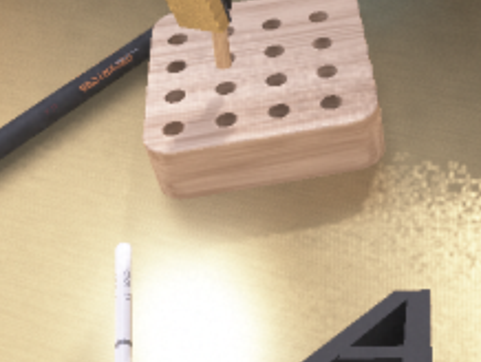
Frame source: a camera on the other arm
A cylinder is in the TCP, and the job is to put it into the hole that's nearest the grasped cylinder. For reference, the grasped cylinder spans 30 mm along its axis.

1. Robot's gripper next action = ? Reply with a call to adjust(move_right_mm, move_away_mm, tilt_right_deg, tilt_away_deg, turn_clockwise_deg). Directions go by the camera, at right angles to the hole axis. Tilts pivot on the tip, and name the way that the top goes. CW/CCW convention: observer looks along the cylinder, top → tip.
adjust(-1.2, -1.7, -7, -5, 0)
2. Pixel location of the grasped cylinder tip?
[223, 65]
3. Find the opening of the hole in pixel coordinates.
[225, 88]
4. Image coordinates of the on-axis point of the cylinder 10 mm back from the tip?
[220, 35]
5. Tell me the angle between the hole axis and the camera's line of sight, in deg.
54
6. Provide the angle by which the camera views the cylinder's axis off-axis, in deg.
61
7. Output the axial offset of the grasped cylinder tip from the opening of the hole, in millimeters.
7.1
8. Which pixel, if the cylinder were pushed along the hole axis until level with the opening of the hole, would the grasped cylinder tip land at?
[228, 83]
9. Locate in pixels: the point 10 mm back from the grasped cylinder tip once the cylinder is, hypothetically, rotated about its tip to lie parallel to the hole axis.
[216, 37]
